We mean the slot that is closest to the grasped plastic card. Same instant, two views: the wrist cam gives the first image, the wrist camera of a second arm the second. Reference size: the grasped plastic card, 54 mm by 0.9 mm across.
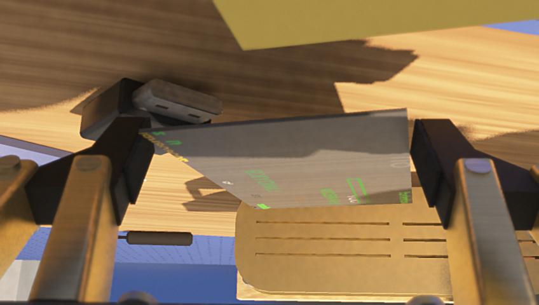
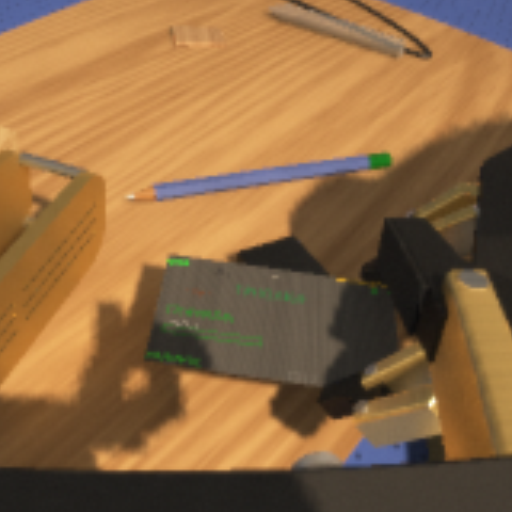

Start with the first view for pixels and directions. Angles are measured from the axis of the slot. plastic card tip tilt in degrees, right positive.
14

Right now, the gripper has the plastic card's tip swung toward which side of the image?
Right

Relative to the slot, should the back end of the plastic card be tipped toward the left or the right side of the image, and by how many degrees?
Toward the right side, 14 degrees
